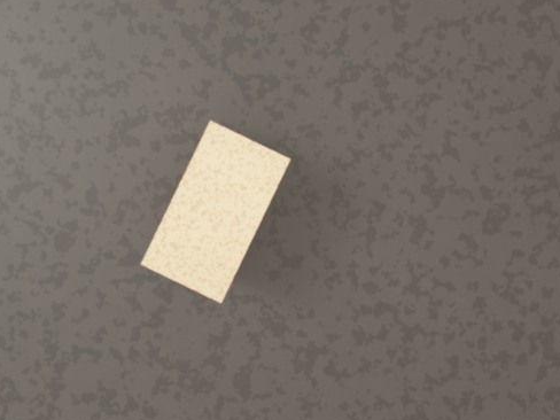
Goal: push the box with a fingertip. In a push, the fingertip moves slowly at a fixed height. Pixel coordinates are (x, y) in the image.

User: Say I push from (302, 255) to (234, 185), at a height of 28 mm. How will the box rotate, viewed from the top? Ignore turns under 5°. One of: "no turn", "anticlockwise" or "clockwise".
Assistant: anticlockwise
